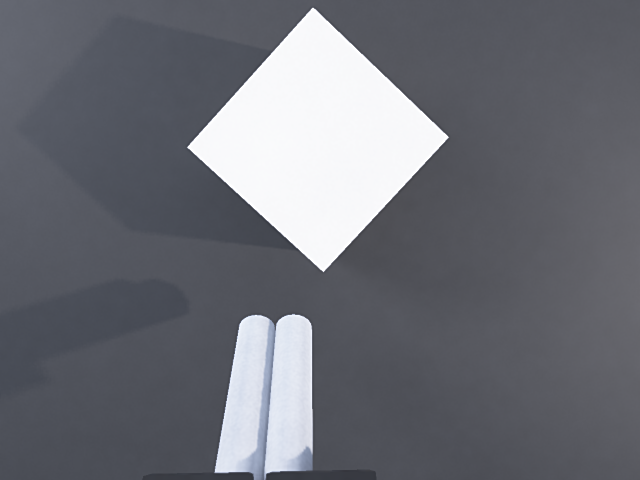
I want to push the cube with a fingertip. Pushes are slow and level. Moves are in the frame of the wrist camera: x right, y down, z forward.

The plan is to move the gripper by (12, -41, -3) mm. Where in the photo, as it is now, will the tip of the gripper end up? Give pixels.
(325, 165)

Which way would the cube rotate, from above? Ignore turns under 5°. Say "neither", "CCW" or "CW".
CCW
